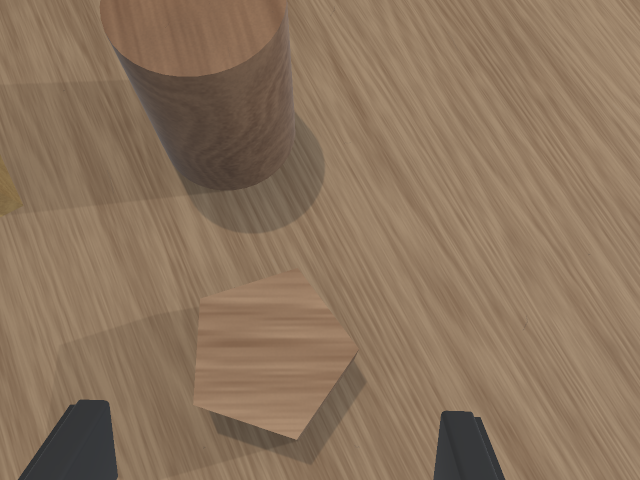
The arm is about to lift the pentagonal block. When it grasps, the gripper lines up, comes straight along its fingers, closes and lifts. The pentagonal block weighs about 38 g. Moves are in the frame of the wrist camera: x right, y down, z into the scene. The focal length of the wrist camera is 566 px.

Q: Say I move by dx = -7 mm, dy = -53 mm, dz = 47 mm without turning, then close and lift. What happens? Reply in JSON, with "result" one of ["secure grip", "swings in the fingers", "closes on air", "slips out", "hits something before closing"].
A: {"result": "closes on air"}
